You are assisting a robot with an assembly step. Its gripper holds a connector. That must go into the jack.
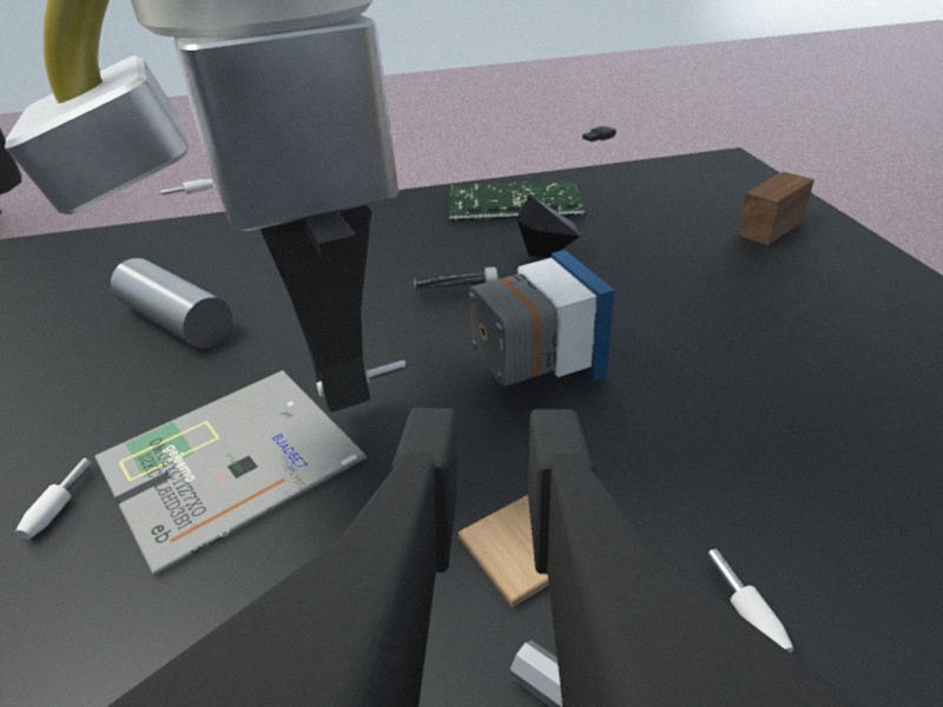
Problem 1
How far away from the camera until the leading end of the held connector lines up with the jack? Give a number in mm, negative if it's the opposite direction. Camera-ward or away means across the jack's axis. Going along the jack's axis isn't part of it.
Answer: 0
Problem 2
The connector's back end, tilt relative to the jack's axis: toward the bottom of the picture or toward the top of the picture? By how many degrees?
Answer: 0 degrees
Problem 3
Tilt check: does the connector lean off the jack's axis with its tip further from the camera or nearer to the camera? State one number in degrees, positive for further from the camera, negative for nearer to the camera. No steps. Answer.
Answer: 0
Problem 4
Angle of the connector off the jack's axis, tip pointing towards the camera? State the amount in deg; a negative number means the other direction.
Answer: 0
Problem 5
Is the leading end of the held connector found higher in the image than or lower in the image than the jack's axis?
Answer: lower
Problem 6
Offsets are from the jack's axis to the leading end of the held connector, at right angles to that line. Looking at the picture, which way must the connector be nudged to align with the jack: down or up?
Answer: Up
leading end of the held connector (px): (405, 364)
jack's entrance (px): (483, 331)
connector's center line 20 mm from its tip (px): (362, 377)
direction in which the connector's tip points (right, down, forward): [0.91, -0.28, 0.31]
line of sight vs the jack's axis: 71 degrees
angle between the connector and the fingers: 90 degrees
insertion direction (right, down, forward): [0.91, -0.28, 0.31]
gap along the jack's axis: 39 mm
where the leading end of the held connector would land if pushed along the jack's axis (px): (485, 339)
